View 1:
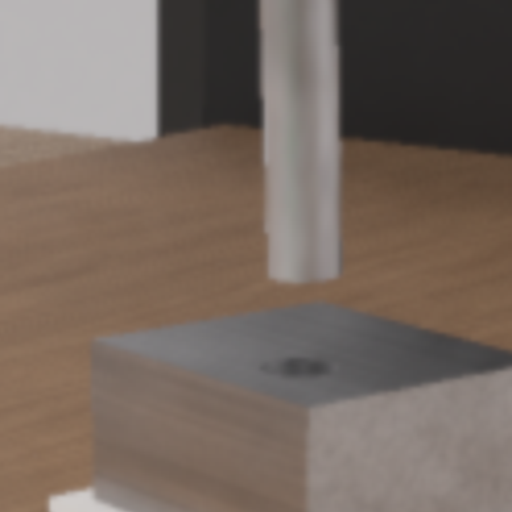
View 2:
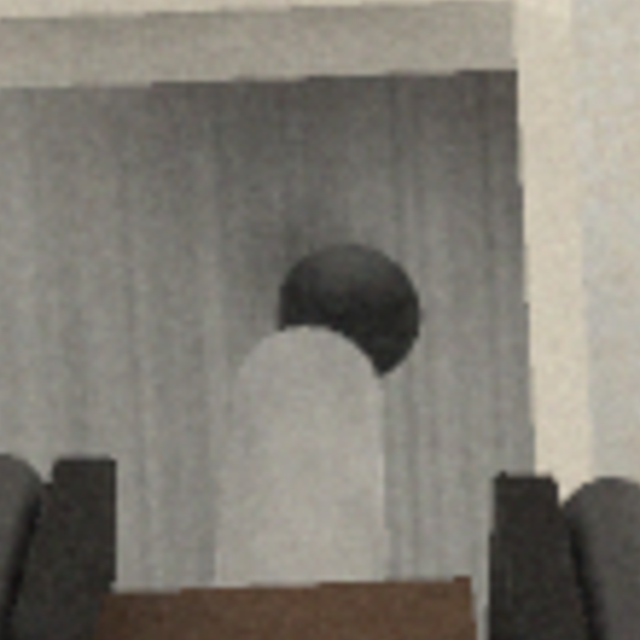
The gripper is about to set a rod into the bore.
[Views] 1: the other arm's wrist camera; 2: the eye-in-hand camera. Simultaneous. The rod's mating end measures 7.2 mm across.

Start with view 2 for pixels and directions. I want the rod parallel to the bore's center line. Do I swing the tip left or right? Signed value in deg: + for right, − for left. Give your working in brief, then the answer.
Tip at (306, 398)
20 mm back along its center line: (301, 563)
If it were straight, that would be at (278, 561)
The difference has a component of 23.0 px right
At about 23.78 px/mm, that's 23.0 / 23.78 = 1.0 mm
Its tail end leans asin(1.0 / 20) = 3° that way, so its tip points left
Final answer: 3
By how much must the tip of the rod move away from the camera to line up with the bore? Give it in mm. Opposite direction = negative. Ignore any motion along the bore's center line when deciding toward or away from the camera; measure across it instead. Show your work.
View 2: tip at (306, 398), bore at (347, 314)
View 1: tip at (305, 273), bore at (299, 367)
Let g be the gap along the axis, d the offset away from view 2's camera, and s the offset to the right in view 2
s ≈ -1.4 mm
In view 2 it looks 4.3 mm out along the axis: 0.31 g + 0.95 d + 0.01 s = 4.3
In view 1 it looks 9.1 mm out along the axis: 0.97 g + 0.21 d - 0.11 s = 9.1
Solving: g = 8.9 mm, d = 1.6 mm
Final answer: -1.6
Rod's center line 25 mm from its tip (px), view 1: (298, 14)
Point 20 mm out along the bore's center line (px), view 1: (302, 163)
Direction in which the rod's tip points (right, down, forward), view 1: [0.05, 0.96, 0.29]
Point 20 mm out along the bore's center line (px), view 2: (327, 454)
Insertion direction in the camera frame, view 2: [0.08, -0.13, 0.99]
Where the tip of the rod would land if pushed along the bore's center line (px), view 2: (316, 339)
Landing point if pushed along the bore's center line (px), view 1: (304, 362)
